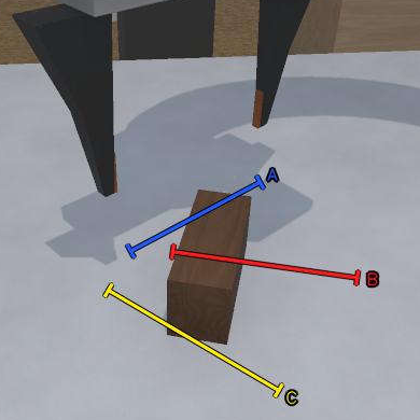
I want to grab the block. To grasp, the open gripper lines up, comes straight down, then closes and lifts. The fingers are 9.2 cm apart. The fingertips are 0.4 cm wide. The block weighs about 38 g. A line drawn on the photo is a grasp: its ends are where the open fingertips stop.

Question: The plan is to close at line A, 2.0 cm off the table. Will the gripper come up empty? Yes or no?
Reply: Yes
